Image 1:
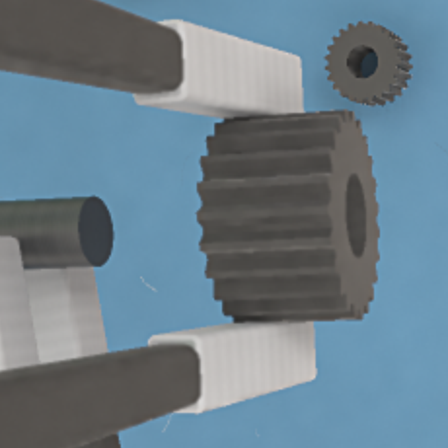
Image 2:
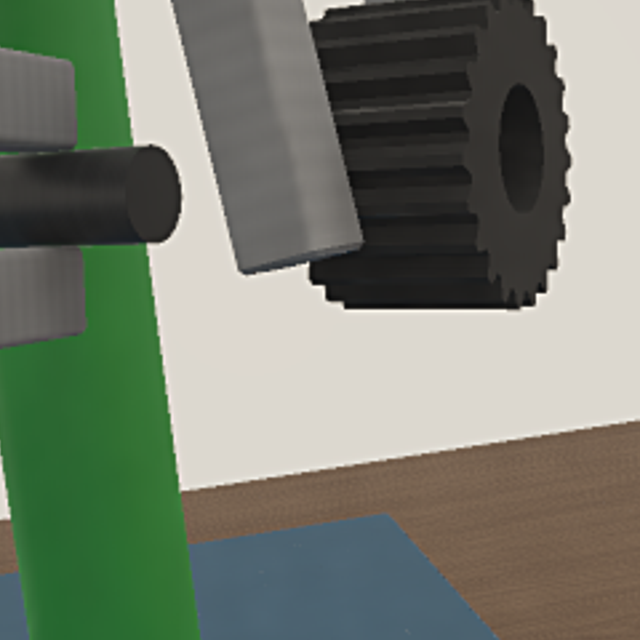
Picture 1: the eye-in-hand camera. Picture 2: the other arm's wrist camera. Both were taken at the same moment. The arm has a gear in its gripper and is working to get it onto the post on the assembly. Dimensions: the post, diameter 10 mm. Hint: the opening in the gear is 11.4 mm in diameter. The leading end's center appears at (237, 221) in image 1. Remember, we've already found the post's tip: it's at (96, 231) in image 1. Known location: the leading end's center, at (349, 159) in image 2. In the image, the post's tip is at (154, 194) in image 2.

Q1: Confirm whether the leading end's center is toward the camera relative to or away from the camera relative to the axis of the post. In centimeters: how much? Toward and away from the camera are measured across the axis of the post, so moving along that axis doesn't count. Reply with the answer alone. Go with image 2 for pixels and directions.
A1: 0.0 cm
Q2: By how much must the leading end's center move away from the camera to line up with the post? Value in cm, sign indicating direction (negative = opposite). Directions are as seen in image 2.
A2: 0.0
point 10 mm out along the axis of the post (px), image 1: (163, 228)
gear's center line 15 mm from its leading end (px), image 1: (344, 216)
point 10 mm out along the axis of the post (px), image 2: (240, 190)
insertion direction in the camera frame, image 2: [-0.86, 0.01, 0.51]
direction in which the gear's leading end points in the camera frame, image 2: [-0.86, 0.01, 0.51]
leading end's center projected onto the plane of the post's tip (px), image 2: (155, 170)
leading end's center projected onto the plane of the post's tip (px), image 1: (87, 228)
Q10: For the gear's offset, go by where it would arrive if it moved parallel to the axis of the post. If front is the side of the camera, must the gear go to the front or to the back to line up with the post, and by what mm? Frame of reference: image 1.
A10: To the back, 2 mm.
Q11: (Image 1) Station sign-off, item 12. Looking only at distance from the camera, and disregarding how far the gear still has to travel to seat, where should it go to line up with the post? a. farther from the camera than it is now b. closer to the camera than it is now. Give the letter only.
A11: a
